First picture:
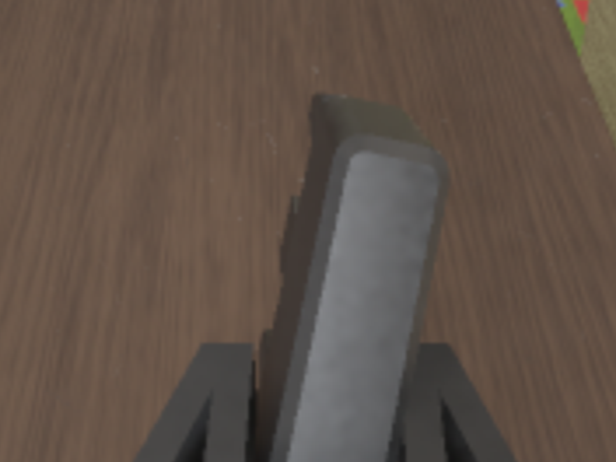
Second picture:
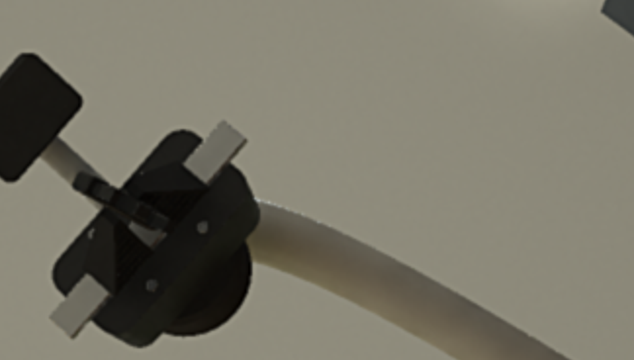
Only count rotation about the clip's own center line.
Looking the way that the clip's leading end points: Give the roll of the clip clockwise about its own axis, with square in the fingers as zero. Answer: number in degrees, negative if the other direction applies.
+12
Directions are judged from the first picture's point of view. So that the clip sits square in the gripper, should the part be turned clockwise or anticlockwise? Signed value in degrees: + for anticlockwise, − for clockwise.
+12
